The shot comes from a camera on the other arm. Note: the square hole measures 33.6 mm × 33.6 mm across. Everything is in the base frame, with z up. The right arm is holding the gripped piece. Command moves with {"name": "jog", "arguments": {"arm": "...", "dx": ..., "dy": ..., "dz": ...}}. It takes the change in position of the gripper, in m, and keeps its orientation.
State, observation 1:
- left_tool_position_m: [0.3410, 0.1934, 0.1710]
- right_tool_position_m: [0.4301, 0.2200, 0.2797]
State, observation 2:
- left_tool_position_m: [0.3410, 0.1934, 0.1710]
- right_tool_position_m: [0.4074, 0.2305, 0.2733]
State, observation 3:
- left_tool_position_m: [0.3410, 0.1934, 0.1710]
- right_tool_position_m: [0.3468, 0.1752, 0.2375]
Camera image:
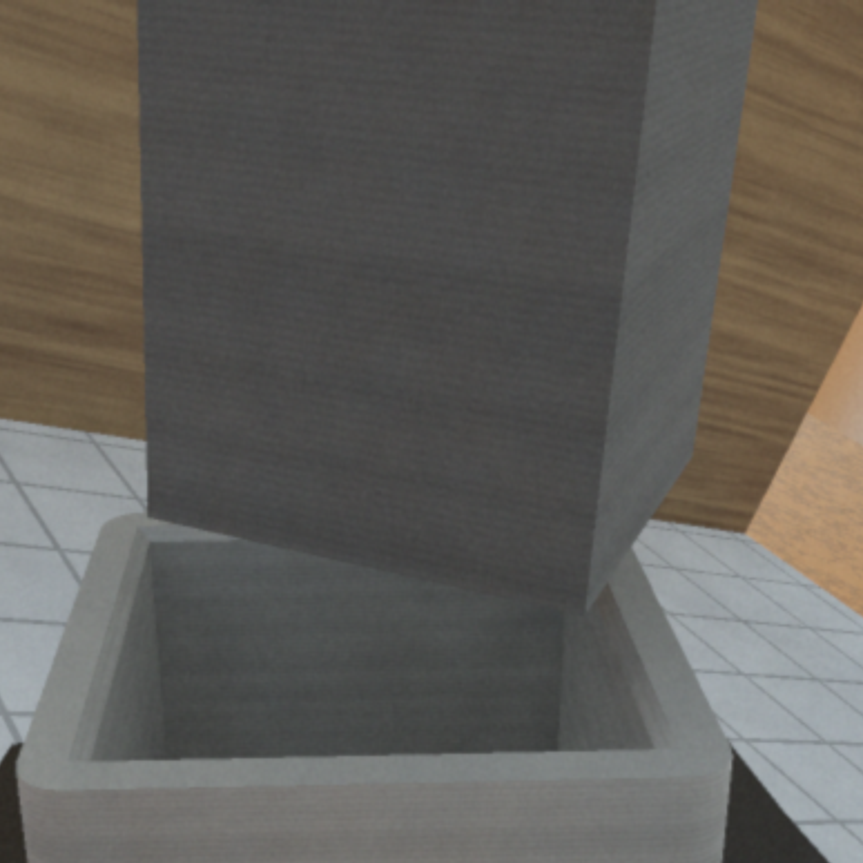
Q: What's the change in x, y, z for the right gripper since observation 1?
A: [-0.0833, -0.0448, -0.0422]
